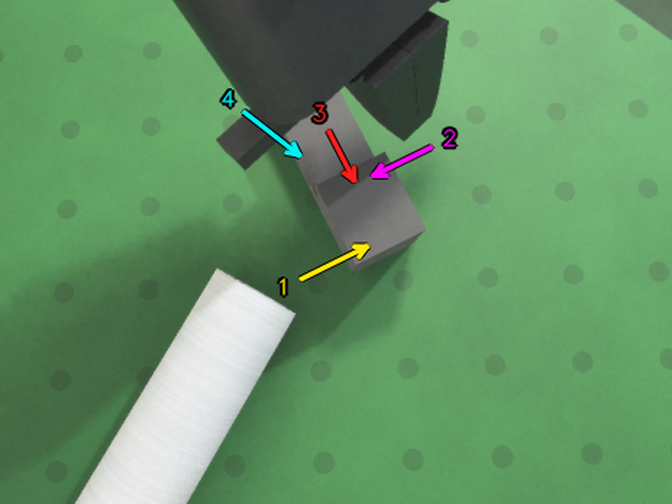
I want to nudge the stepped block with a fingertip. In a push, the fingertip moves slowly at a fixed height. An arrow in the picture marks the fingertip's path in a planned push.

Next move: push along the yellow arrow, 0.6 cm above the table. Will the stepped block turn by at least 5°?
Yes
